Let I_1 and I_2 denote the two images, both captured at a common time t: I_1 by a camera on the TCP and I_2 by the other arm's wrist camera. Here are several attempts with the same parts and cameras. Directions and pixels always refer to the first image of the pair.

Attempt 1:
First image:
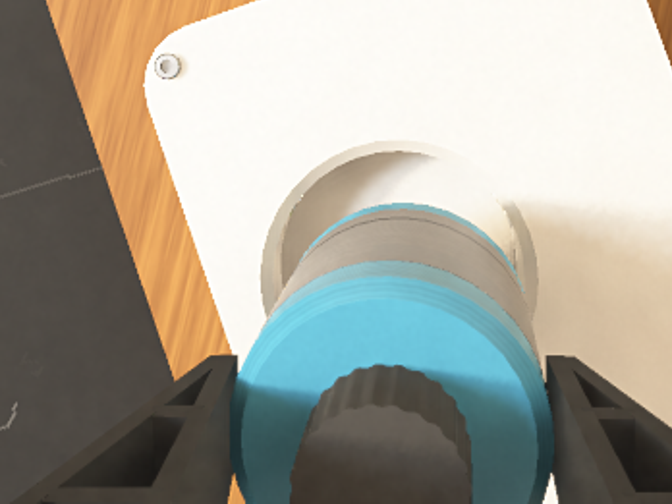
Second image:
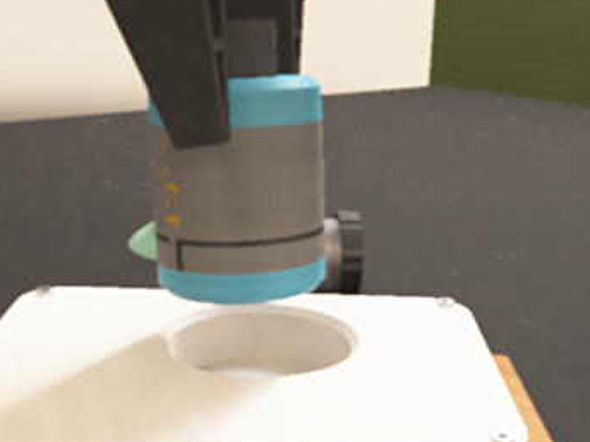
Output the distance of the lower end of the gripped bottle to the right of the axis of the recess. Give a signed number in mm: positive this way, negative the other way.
1.1

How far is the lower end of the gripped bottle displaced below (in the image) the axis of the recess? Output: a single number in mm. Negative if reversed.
4.1

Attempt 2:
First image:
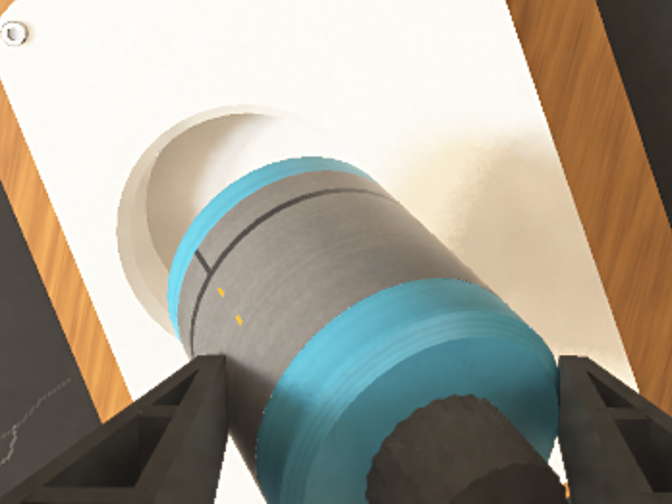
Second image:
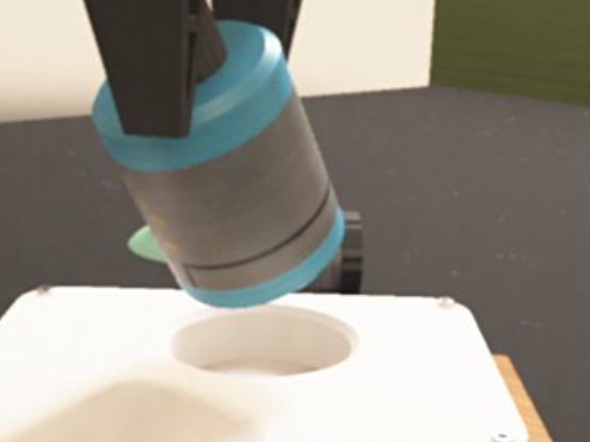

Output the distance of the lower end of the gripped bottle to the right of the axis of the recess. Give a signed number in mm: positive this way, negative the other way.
6.8

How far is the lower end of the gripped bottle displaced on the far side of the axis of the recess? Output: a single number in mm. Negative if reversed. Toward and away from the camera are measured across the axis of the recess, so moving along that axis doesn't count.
-5.8

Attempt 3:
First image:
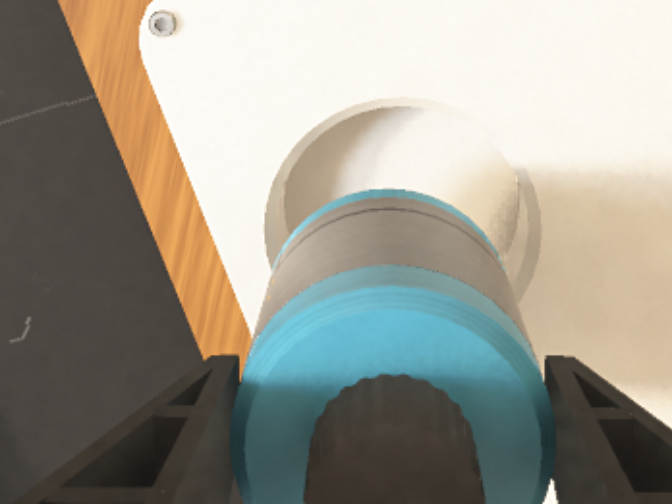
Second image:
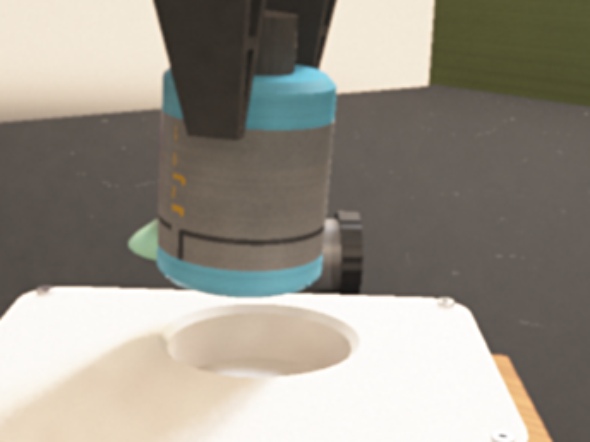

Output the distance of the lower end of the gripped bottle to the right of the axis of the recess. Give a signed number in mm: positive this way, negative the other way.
-2.4

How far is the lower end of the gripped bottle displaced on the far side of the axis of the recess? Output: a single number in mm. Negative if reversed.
6.4
